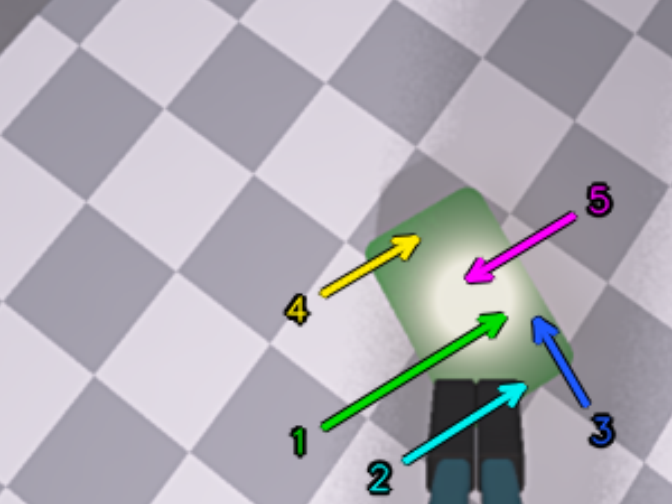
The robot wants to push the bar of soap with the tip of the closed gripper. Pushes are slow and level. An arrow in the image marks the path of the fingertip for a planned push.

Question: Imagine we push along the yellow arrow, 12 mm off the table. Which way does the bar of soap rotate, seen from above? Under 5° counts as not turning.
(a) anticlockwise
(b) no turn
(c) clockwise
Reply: c
